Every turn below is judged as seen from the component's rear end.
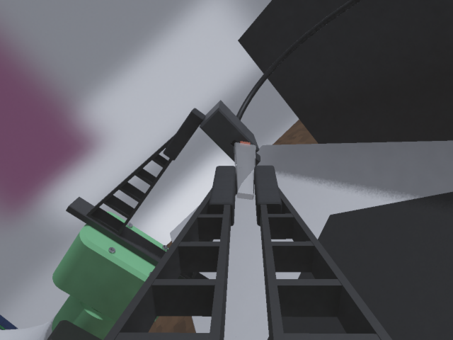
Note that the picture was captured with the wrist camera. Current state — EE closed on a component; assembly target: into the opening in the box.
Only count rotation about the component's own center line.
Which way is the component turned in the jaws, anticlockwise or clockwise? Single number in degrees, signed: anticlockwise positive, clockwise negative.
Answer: -9
